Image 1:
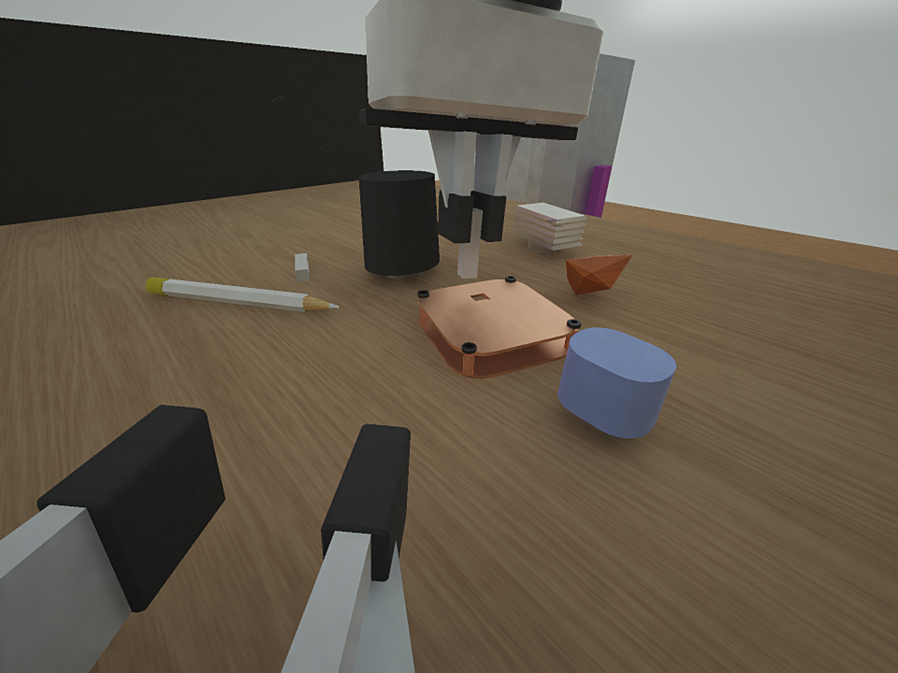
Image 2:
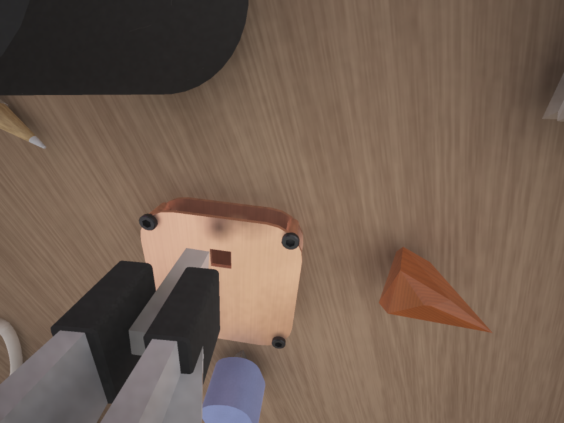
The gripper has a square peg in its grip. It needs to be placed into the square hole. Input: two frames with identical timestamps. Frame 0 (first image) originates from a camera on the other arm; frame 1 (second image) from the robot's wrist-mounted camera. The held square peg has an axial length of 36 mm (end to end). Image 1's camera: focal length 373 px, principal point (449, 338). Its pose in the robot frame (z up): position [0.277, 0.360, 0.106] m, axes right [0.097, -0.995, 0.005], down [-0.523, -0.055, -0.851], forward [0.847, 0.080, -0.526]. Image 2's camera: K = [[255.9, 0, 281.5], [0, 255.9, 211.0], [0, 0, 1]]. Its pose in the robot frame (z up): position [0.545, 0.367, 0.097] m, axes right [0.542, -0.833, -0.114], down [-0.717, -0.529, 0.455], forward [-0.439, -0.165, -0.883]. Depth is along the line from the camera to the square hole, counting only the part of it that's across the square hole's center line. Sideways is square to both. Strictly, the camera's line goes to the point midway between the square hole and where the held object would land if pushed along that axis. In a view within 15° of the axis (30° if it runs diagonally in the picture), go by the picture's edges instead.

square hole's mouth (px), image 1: (480, 297)
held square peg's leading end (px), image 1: (467, 275)
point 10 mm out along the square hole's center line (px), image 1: (480, 280)
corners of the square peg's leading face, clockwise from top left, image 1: (457, 273), (471, 273), (476, 277), (462, 278)
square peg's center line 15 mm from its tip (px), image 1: (469, 249)
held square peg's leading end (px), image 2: (197, 259)
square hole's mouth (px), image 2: (220, 259)
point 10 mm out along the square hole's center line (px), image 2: (212, 275)
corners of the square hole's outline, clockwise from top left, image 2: (210, 249), (230, 251), (231, 268), (211, 265)
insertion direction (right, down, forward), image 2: [0.11, -0.45, 0.88]
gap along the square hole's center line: 11 mm
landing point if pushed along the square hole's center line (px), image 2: (208, 242)
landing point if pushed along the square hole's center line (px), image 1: (466, 293)
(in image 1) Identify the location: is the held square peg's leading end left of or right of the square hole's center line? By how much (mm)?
left, 8 mm
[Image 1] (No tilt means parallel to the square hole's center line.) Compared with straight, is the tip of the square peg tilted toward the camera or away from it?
The tip is tilted 5° toward the camera.
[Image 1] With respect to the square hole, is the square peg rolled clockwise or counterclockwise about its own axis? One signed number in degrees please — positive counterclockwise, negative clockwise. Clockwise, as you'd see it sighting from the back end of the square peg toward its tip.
-4
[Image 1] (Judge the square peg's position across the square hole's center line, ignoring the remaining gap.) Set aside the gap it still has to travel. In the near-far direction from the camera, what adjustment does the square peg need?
Move it nearer the camera.
